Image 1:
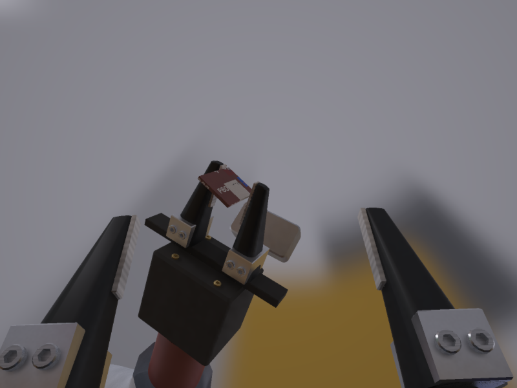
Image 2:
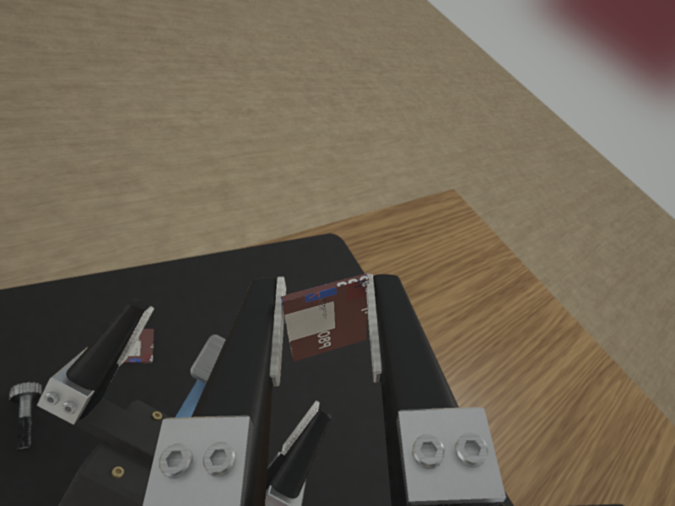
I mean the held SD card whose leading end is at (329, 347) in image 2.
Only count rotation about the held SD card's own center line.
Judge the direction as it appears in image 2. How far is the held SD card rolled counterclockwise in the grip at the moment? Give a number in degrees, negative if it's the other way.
17
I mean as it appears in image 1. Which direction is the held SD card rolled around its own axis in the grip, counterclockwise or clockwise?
clockwise
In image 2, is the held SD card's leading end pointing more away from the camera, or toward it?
away
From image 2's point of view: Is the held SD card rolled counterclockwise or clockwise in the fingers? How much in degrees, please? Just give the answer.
17° counterclockwise
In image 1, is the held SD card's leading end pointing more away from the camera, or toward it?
toward
